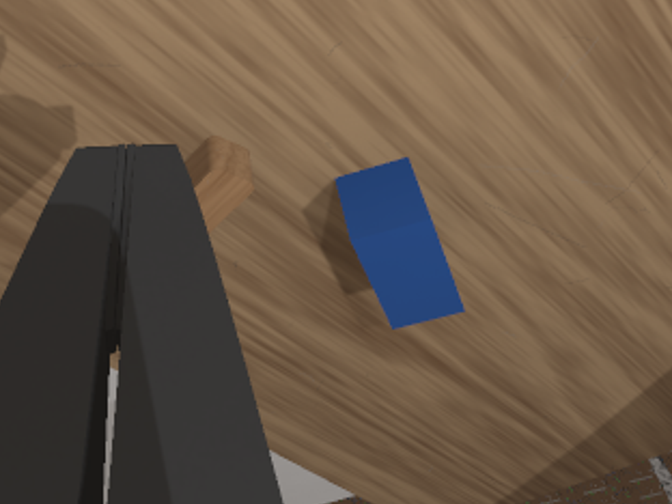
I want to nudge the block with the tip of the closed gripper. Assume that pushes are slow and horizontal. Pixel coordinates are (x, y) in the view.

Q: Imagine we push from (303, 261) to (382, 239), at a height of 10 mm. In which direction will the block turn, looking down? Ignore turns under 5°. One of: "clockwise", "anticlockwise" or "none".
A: none
